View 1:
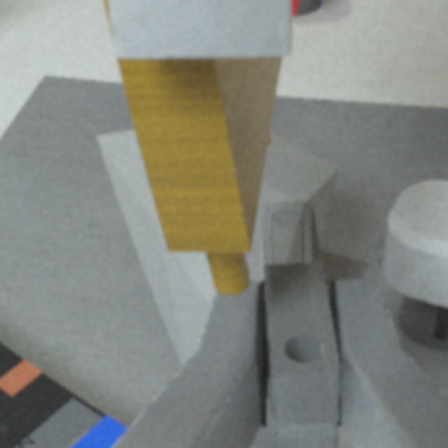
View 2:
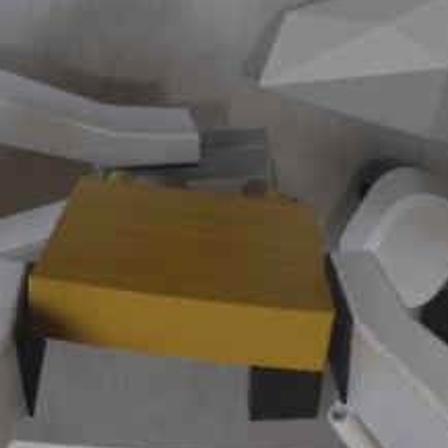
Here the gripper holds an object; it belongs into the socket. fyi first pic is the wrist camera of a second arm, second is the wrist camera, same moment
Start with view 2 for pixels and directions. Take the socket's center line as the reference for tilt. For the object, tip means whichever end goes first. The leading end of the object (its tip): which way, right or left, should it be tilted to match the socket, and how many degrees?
Left, 5.0°

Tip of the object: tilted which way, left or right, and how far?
5.0° to the right

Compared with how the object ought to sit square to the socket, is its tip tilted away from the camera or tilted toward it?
Away from the camera

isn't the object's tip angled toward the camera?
no

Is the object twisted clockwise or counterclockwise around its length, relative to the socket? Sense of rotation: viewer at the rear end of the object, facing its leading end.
clockwise

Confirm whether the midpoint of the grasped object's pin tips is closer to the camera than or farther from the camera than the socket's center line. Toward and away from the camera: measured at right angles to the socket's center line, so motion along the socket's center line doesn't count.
closer

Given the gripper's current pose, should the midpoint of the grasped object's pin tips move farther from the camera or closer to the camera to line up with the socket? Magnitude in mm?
7 mm farther

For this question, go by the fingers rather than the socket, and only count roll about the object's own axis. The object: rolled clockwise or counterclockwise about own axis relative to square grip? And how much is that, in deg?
7.2° clockwise
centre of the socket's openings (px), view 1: [294, 277]
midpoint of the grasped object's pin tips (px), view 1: [245, 207]
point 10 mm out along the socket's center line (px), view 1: [294, 230]
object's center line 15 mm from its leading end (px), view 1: [231, 132]
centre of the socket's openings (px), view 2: [184, 193]
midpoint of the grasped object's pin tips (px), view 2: [198, 190]
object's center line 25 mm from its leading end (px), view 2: [190, 239]
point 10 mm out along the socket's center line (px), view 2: [186, 215]
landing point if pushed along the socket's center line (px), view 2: [196, 164]
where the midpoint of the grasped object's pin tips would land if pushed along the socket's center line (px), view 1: [248, 267]

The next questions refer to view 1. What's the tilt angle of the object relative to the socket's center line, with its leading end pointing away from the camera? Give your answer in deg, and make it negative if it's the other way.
5.4

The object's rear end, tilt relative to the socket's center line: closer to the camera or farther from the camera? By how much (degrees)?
5.4° closer
